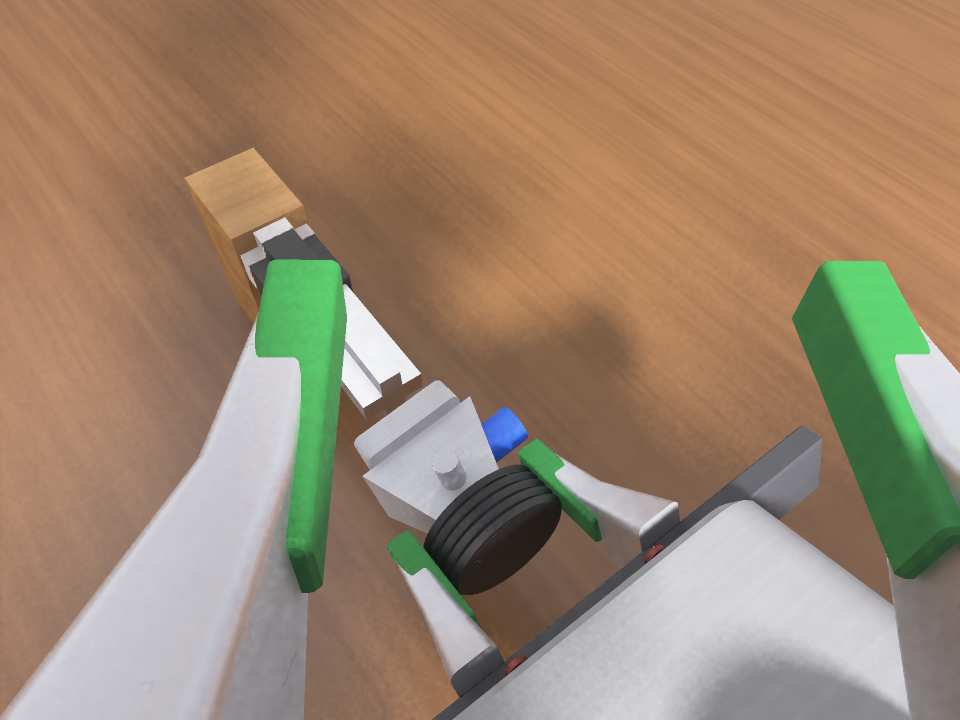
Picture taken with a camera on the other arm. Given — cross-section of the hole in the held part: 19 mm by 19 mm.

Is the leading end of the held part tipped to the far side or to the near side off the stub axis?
Far side
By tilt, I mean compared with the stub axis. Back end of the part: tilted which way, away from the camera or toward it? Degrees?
Toward the camera, 12°
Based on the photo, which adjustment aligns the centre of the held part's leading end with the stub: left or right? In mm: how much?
Right, 3.1 mm
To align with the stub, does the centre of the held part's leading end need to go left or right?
Right
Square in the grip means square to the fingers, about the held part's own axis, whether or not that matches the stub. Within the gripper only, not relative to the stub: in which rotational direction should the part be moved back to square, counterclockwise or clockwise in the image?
Clockwise
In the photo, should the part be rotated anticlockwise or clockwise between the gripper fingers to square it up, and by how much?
It should be rotated 3° clockwise between the fingers.
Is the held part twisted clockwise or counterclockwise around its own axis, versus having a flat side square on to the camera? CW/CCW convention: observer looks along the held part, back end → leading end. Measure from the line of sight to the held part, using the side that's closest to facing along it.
Clockwise
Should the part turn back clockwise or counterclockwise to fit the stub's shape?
clockwise
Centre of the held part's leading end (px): [412, 439]
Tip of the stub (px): [393, 396]
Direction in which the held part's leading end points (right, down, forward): [-0.58, -0.51, 0.64]
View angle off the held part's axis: 51°
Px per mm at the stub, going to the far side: 1.8
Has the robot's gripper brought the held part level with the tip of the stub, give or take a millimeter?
No
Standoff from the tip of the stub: 14.9 mm
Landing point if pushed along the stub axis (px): [382, 401]
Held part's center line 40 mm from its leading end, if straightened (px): [503, 555]
